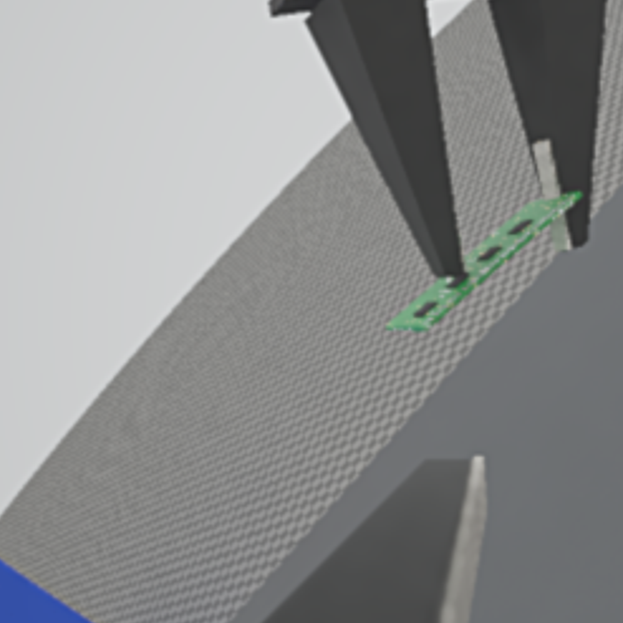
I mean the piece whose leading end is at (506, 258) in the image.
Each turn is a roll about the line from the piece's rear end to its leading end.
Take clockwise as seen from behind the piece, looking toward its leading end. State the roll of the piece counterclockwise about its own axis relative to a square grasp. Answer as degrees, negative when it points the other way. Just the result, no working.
-26
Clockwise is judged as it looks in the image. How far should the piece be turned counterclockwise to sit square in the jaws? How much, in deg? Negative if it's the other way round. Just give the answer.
-26
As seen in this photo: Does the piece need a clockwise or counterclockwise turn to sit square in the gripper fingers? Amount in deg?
Clockwise, 26°
